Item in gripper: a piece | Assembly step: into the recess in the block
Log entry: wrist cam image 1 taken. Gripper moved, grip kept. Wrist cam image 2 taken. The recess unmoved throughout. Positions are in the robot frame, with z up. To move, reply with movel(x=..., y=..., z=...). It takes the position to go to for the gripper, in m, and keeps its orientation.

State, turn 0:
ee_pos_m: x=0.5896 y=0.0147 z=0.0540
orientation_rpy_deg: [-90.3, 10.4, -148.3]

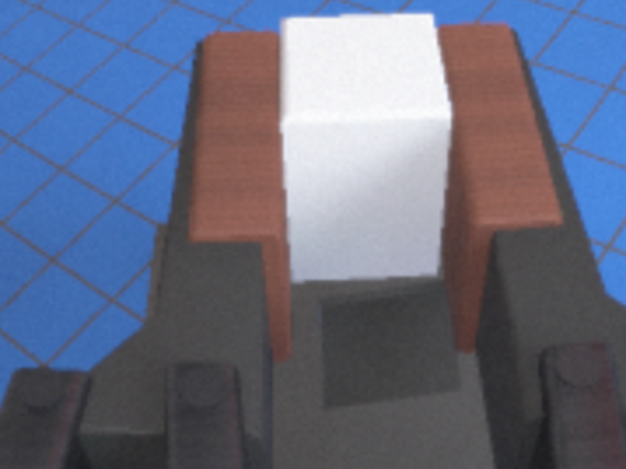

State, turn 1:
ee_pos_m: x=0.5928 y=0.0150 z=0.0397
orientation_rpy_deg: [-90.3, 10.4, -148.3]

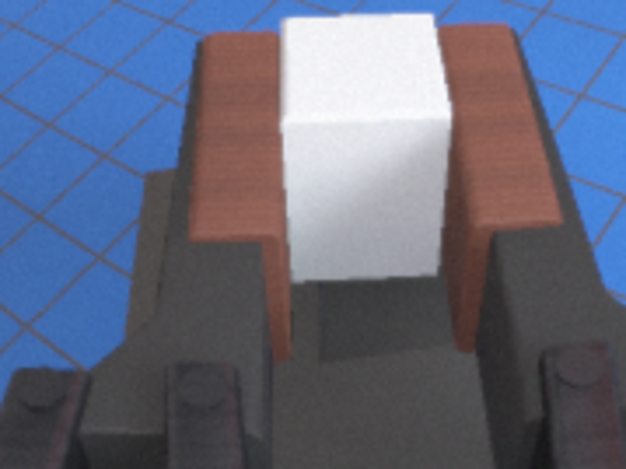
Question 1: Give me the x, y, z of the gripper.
x=0.5928 y=0.0150 z=0.0397
